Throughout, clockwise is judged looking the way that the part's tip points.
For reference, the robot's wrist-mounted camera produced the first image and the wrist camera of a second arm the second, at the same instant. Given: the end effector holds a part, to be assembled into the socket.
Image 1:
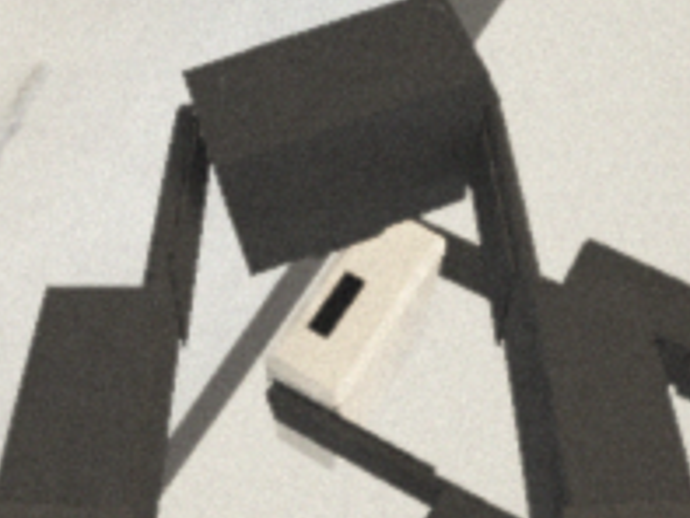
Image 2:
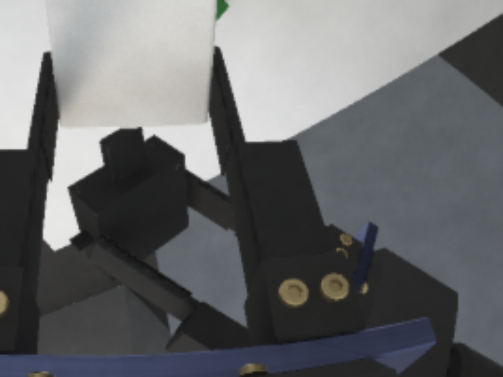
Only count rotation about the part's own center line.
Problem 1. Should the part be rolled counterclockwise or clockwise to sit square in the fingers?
Clockwise
